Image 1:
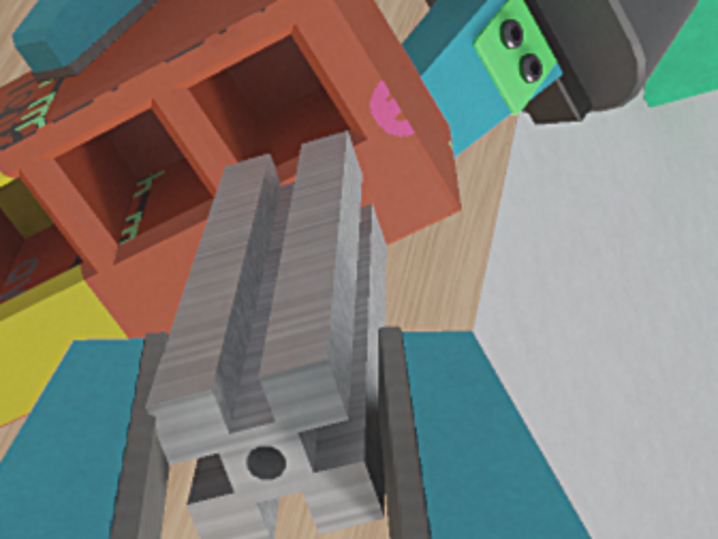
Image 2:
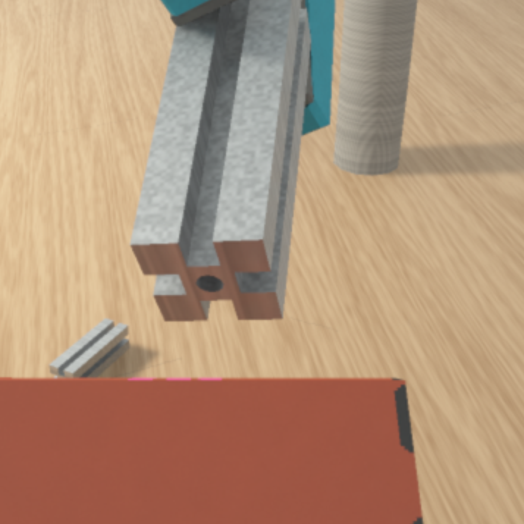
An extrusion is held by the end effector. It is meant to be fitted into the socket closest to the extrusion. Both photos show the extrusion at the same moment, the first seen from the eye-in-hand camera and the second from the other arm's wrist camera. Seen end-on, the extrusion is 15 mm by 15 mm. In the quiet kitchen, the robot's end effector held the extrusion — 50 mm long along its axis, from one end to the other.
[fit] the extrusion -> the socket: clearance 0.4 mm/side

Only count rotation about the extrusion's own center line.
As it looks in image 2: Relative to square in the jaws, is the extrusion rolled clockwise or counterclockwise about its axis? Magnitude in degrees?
Clockwise, 17°
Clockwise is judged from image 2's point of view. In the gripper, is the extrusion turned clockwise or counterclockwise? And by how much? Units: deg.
Clockwise, 17°
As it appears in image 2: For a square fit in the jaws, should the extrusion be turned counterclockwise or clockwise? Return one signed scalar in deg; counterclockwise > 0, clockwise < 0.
17
